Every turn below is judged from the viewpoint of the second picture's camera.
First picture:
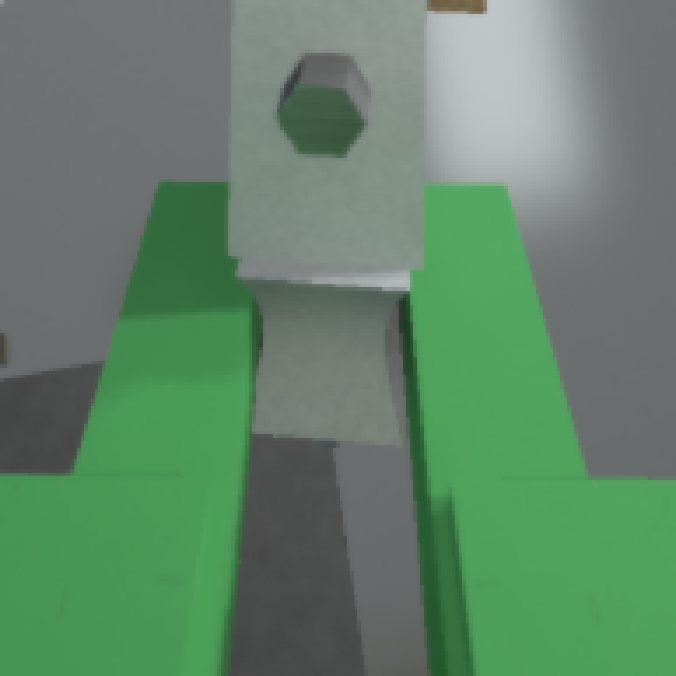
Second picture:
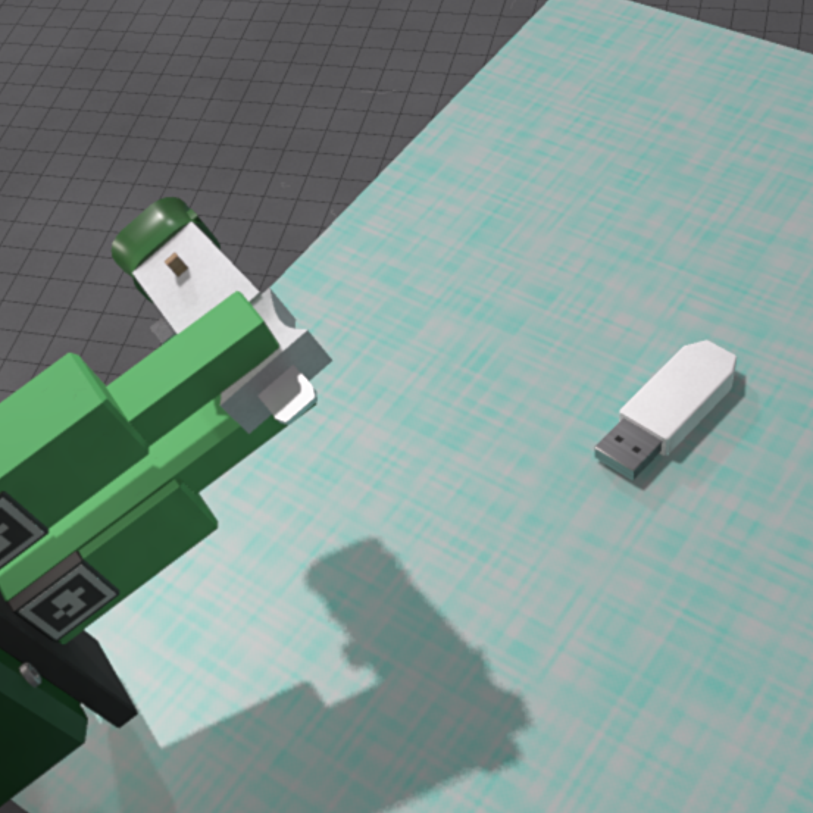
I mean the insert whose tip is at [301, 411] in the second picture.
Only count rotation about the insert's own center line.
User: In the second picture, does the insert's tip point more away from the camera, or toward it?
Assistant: Toward
